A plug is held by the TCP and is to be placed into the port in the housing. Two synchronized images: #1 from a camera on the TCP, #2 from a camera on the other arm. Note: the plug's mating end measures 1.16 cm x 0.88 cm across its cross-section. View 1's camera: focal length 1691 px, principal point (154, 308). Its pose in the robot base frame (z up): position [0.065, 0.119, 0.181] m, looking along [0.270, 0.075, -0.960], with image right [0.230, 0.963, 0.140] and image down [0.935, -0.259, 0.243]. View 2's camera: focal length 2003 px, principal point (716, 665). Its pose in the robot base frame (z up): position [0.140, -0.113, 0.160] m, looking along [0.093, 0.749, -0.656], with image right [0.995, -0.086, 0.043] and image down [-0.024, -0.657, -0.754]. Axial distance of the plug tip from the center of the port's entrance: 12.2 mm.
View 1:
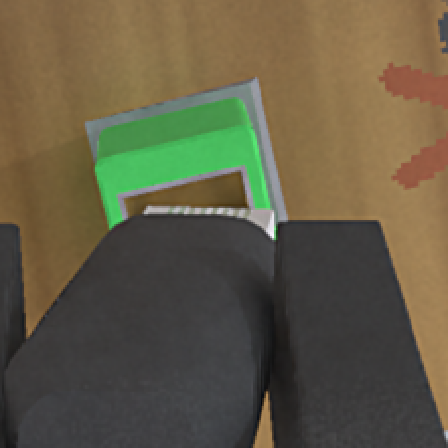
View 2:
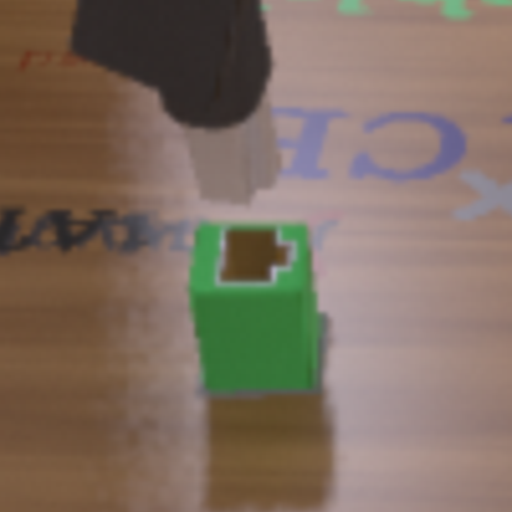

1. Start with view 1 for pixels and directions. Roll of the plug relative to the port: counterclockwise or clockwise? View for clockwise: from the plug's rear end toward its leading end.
Clockwise

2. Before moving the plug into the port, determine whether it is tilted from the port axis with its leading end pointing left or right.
Right

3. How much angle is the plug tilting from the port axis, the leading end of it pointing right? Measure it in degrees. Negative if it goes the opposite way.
9
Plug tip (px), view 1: (211, 242)
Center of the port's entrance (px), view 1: (189, 217)
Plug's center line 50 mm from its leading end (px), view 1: (119, 432)
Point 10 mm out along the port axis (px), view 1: (192, 241)
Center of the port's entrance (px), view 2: (248, 255)
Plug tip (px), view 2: (237, 173)
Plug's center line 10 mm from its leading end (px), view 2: (225, 116)
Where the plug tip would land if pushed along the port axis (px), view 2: (248, 247)
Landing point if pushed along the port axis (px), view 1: (206, 213)

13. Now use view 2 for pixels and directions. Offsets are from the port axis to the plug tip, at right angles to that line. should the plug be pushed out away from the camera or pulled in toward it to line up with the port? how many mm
pulled in toward the camera, 1.7 mm

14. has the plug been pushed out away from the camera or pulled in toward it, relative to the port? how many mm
pushed out away from the camera, 1.7 mm
